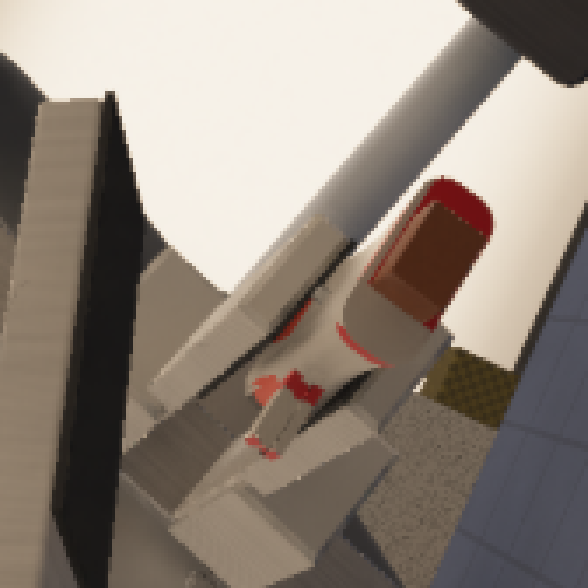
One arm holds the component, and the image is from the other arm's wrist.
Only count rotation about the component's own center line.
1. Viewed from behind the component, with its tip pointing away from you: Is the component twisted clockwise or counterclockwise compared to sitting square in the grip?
Clockwise
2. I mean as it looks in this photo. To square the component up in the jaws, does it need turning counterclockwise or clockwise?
Clockwise
